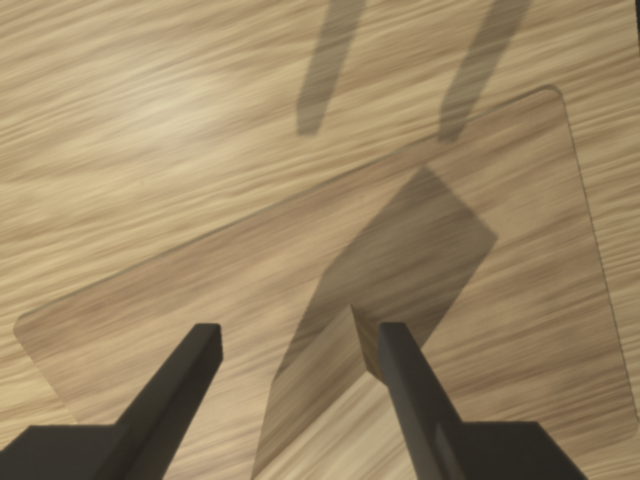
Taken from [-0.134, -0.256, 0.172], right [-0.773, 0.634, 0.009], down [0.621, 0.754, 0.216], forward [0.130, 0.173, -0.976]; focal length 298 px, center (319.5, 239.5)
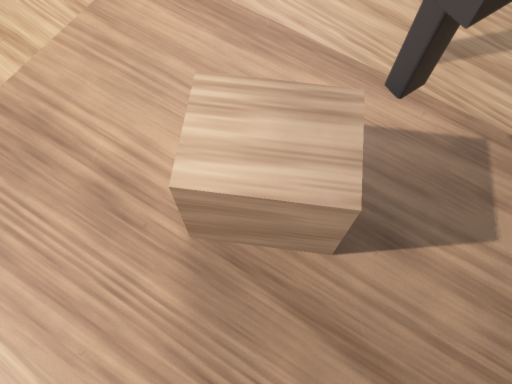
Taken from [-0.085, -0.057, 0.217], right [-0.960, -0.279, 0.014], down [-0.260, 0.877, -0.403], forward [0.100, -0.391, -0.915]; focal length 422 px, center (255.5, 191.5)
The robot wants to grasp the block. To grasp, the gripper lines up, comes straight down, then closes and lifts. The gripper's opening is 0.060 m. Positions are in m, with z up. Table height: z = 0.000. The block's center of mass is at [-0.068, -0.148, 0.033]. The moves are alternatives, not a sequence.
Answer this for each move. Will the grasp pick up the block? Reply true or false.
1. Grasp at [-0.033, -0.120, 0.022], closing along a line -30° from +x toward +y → false
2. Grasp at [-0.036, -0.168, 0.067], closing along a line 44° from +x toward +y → false
